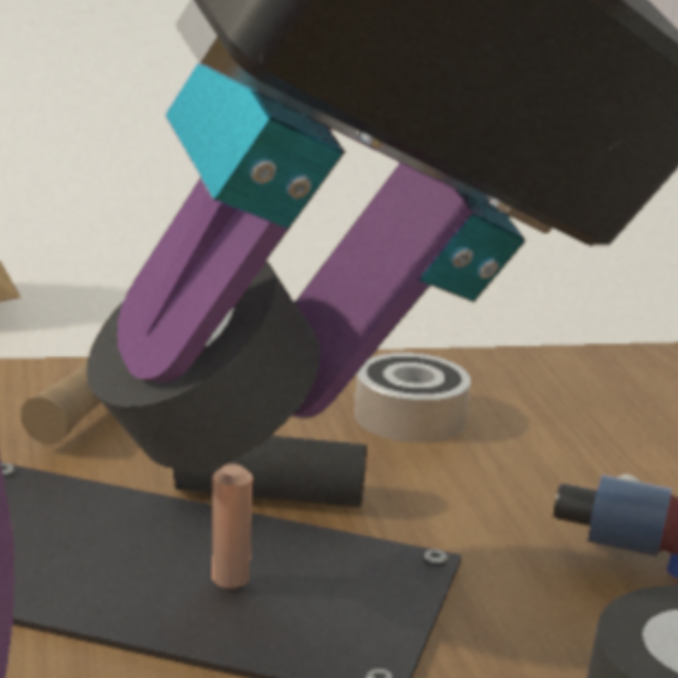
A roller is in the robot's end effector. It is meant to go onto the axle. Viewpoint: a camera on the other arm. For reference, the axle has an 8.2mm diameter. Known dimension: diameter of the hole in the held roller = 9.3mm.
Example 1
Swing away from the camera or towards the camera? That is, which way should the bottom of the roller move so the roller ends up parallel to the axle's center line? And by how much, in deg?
Towards, 17.0°
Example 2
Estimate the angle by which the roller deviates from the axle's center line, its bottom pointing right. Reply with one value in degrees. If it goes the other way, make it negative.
30.3
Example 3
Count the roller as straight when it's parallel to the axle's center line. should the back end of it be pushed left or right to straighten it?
right
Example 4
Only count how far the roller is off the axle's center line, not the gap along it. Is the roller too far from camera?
Yes
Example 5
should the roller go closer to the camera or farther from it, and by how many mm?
closer to the camera, 2.3 mm
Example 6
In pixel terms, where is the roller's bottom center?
[229, 392]
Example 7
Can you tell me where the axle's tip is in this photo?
[233, 470]
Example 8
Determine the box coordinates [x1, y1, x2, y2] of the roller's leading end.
[141, 317, 321, 472]
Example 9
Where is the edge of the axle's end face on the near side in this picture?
[232, 475]
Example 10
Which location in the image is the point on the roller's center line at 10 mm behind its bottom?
[204, 358]
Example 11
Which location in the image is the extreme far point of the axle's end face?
[233, 464]
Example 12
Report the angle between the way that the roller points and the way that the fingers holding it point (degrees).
62.6°
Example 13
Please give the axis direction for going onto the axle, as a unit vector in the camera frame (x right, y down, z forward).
[-0.08, 0.85, 0.52]
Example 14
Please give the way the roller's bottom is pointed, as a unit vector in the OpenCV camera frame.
[0.41, 0.58, 0.70]
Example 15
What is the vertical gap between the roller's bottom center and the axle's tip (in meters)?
0.0171 m
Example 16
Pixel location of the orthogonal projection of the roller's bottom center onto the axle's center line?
[234, 396]
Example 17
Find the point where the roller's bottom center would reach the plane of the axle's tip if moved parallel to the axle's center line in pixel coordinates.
[227, 465]
